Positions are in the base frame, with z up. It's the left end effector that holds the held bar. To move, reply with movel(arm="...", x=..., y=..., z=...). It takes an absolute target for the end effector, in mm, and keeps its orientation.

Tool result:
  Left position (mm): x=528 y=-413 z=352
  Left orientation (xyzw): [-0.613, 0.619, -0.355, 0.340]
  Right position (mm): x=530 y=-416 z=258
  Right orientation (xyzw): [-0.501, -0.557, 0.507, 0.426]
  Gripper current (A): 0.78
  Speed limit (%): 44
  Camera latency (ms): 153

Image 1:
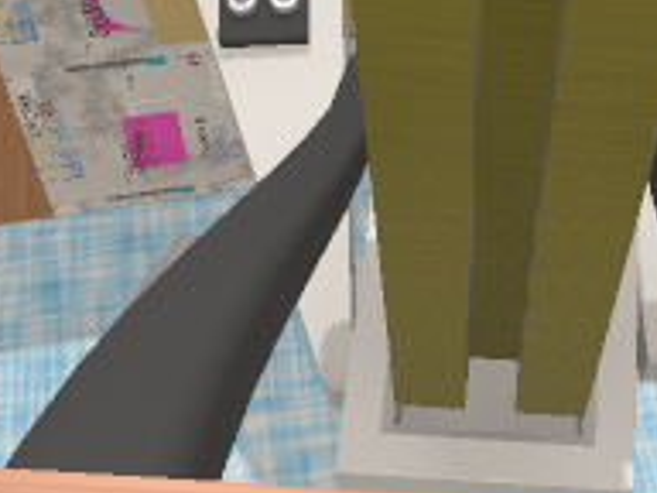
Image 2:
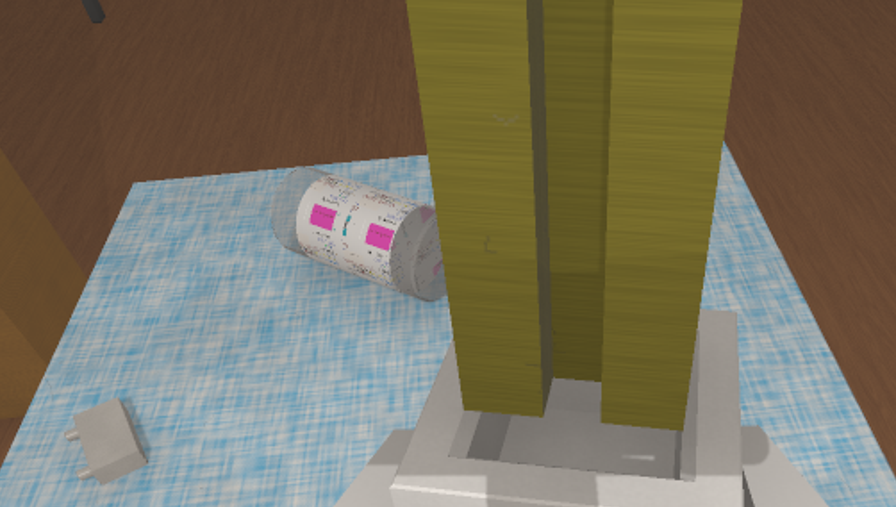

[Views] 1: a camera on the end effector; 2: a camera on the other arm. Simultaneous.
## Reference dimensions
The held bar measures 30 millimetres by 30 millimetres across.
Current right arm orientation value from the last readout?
[-0.501, -0.557, 0.507, 0.426]
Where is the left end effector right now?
x=528 y=-413 z=352
